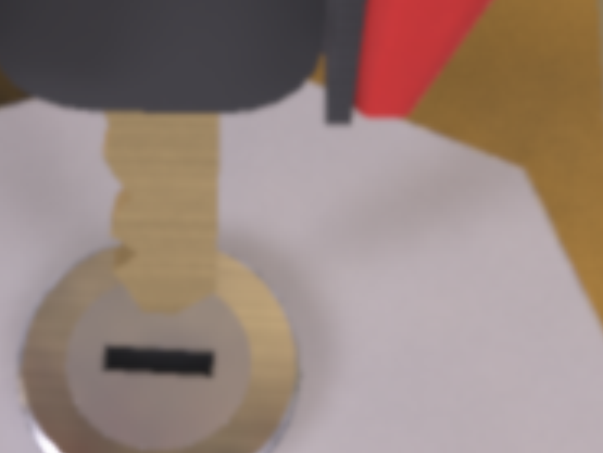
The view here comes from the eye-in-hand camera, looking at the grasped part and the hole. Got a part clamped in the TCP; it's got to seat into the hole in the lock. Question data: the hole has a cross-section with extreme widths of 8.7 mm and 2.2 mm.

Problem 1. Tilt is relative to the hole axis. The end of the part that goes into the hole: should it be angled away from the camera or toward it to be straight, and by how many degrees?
Away from the camera, 10°

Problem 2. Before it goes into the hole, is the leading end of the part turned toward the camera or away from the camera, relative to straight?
toward

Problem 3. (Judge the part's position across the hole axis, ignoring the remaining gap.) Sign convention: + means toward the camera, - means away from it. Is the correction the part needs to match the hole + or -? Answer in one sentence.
The correction is +.

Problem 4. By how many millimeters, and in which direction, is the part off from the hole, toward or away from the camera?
3 mm away from the camera
